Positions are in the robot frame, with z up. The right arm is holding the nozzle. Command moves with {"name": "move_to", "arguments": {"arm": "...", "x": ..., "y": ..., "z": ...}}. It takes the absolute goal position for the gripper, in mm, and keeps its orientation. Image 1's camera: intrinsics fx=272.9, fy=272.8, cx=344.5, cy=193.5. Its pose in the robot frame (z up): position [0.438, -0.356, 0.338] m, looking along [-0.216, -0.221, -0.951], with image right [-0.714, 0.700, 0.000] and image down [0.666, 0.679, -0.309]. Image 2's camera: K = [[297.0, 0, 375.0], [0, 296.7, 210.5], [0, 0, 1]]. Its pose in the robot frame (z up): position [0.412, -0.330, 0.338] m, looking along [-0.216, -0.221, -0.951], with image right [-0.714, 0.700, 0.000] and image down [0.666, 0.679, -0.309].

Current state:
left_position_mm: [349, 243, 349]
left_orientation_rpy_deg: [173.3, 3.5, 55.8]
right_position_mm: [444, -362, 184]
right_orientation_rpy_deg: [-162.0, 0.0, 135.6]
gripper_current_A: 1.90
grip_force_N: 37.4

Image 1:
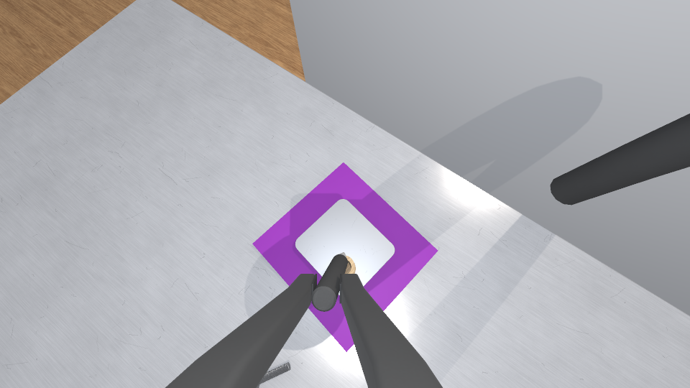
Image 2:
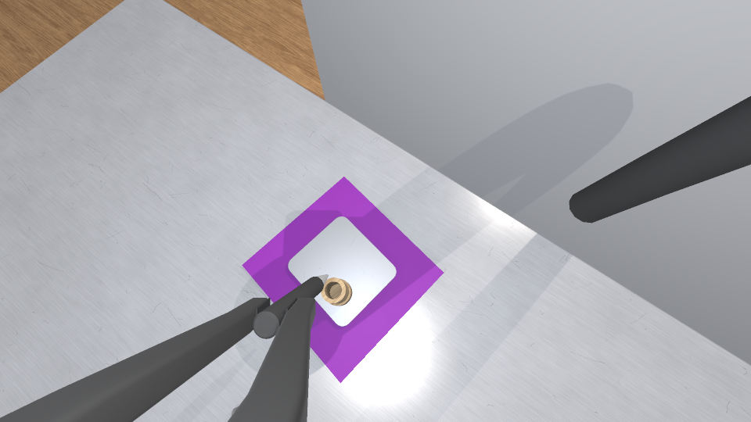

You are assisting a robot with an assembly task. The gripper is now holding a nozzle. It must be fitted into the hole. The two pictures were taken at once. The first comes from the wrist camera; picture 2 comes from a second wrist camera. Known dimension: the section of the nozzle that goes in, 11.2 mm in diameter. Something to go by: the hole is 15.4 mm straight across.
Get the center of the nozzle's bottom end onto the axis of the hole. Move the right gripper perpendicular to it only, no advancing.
{"name": "move_to", "arguments": {"arm": "right", "x": 450, "y": -356, "z": 184}}
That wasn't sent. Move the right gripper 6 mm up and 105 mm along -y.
{"name": "move_to", "arguments": {"arm": "right", "x": 444, "y": -467, "z": 190}}
